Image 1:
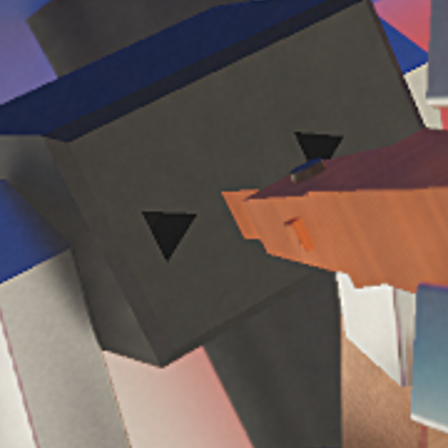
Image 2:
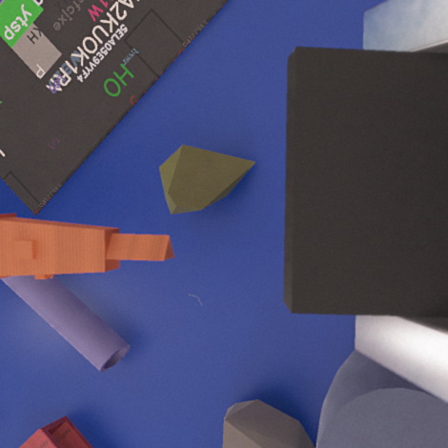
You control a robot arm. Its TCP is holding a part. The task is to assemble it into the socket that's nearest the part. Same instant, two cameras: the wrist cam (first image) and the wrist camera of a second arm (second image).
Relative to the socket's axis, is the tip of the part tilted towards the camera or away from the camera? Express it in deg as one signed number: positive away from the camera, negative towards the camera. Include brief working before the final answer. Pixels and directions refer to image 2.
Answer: Tip at (169, 251)
20 mm back along its center line: (52, 247)
If it were straight, that would be at (49, 247)
The difference has a component of 3.0 px away from the camera
At about 3.24 px/mm, that's 3.0 / 3.24 = 0.9 mm
Its back end leans asin(0.9 / 20) = 3° that way, so its tip points towards the camera
Answer: -3
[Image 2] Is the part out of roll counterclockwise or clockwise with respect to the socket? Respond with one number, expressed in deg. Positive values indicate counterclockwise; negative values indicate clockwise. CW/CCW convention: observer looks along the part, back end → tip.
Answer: 0
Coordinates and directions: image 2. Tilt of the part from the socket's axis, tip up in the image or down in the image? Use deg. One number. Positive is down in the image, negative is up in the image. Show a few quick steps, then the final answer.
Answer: Tip at (169, 251)
20 mm back along its center line: (52, 247)
If it were straight, that would be at (49, 247)
The difference has a component of 0.0 px down in the image
At about 5.87 px/mm, that's 0.0 / 5.87 = 0.0 mm
Its back end leans asin(0.0 / 20) = 0° that way
Answer: 0
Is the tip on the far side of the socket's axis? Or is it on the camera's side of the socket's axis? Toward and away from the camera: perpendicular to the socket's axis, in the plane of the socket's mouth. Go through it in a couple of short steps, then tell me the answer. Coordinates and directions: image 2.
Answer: Image 2: tip at (169, 251), socket at (296, 258)
Image 1: tip at (245, 208), socket at (168, 229)
Let g be the gap along the axis, d the offset away from image 2's camera, and s the offset downward in image 2
s ≈ -0.6 mm
In image 2 it looks 21.3 mm out along the axis: 0.99 g - 0.16 d = 21.3
In image 1 it looks -2.7 mm across the axis (down is positive): -0.75 d + 0.66 s = -2.7
Solving: g = 22.0 mm, d = 3.1 mm
Answer: far side
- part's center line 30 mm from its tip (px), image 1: (398, 207)
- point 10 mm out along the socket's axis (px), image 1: (206, 234)
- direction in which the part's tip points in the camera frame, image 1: [-0.58, -0.04, 0.81]
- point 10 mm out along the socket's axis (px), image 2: (235, 256)
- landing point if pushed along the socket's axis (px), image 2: (299, 255)
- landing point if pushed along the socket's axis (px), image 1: (156, 200)
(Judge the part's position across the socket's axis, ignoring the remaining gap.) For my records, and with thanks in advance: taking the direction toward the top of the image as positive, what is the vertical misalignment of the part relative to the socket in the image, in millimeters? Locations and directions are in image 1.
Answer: +2.7 mm
